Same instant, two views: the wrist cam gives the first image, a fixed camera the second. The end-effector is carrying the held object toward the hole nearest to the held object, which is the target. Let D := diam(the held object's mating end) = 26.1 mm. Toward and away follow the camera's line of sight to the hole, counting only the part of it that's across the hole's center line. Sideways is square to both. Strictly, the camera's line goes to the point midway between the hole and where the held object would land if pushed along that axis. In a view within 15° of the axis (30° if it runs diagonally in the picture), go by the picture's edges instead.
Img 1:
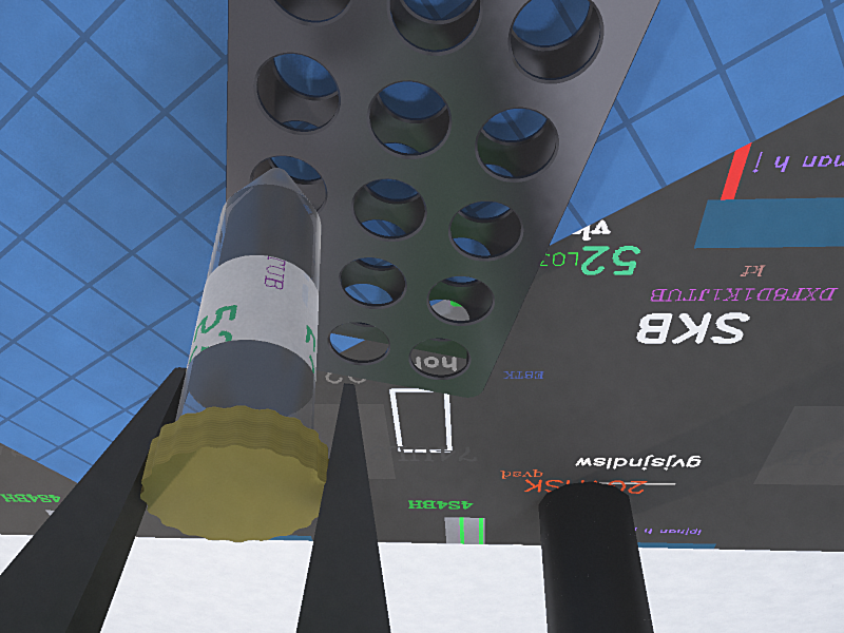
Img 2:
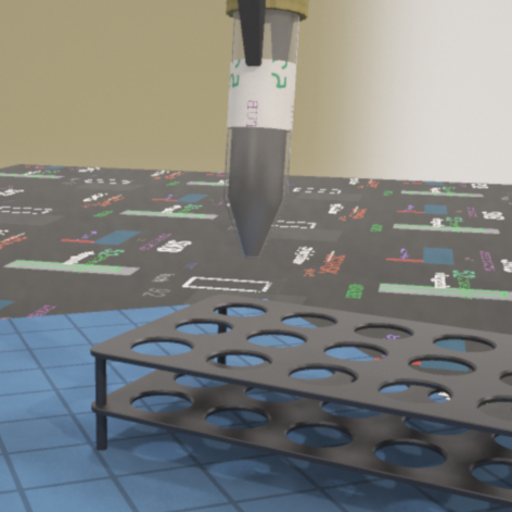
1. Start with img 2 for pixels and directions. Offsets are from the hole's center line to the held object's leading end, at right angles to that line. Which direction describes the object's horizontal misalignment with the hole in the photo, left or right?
Right

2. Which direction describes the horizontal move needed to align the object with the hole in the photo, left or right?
Left

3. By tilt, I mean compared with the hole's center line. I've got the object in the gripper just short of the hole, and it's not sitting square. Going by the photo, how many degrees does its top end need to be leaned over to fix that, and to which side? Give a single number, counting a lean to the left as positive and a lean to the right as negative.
2°

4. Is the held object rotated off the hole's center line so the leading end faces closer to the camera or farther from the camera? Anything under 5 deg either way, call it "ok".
Closer

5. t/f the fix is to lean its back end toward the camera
true
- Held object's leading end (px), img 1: [277, 177]
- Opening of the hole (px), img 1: [297, 95]
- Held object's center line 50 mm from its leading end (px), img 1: [262, 294]
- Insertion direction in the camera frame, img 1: [0.05, -0.70, 0.71]
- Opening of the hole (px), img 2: [238, 359]
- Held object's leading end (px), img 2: [251, 257]
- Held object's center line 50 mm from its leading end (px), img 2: [259, 133]
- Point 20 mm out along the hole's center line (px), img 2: [239, 313]
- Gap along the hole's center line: 43.1 mm
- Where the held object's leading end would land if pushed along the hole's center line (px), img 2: [248, 358]
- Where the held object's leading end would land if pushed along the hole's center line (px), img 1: [304, 106]
